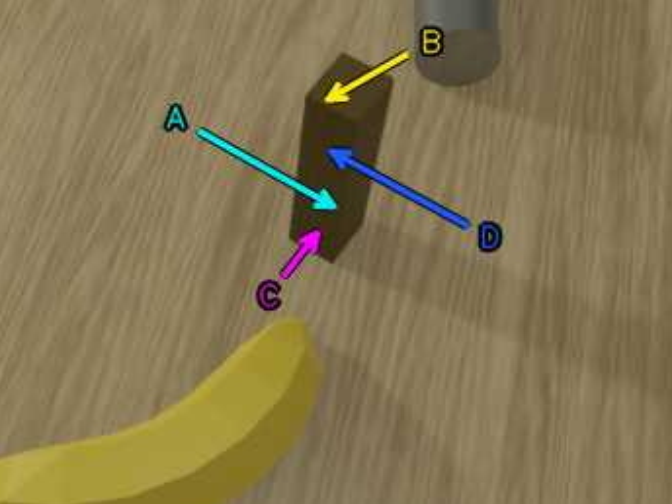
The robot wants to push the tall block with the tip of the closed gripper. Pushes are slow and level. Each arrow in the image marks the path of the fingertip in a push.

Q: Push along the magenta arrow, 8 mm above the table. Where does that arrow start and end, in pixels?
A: From (284, 274) to (317, 233)

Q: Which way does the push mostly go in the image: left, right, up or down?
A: up

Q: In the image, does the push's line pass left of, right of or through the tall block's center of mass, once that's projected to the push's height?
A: Through it

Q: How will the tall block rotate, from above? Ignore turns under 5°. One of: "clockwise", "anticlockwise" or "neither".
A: neither
